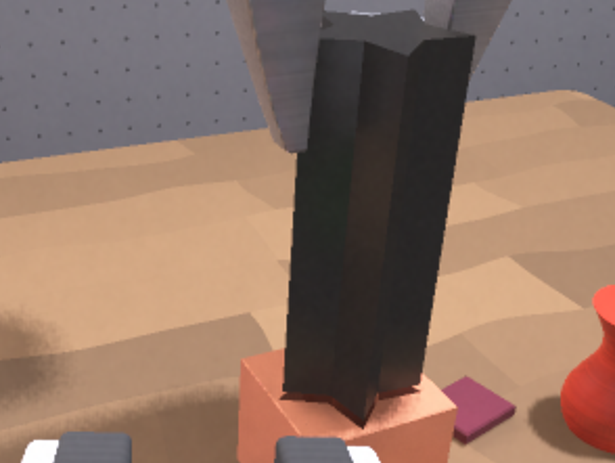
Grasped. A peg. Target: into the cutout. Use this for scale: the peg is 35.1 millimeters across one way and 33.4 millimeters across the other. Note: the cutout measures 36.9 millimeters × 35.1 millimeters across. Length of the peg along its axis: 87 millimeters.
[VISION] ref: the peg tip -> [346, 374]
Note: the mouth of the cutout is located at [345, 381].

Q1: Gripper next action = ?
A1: It's lined up and straight, so guide it straight in.
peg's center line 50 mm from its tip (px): [365, 195]
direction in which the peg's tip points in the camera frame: [-0.02, 0.85, 0.53]
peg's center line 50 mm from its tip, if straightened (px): [366, 196]
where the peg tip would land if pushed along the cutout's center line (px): [346, 381]
